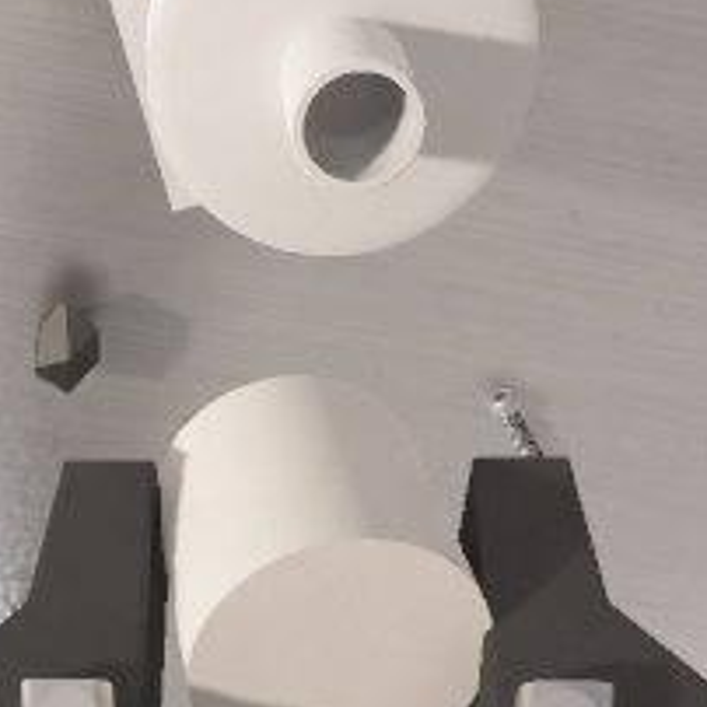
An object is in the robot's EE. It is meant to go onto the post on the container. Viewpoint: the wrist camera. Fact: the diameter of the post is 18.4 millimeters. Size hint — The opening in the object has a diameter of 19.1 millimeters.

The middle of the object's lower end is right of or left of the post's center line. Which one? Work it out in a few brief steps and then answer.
Leading end at (286, 489), post at (358, 127)
Gap along the axis ≈ 81.6 mm
Pushed straight on, it lands at (246, 155)
Its miss has a component of 115.3 px left
Scale that way ≈ 7.47 px/mm
Offset = 115.3 / 7.47 = 15.4 mm
Answer: left
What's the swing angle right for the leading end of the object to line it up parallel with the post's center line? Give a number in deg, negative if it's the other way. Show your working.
Leading end at (286, 489)
20 mm back along its center line: (330, 630)
If it were straight, that would be at (303, 631)
The difference has a component of 26.4 px right
At about 12.73 px/mm, that's 26.4 / 12.73 = 2.1 mm
Its back end leans asin(2.1 / 20) = 6° that way, so its leading end points left
Answer: 6
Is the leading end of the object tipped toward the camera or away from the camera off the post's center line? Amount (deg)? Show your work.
If it were straight, the object would be seen about 34° from end-on
It's seen about 35° from end-on
Its back end leans 35 - 34 = 1° away from the camera, so its leading end points toward the camera
Answer: 1 deg toward
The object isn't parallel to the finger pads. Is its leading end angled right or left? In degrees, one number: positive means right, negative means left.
-11
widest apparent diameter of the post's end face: 141 px
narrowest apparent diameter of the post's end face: 130 px
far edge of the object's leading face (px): (311, 588)
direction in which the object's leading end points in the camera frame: [-0.12, -0.60, 0.79]
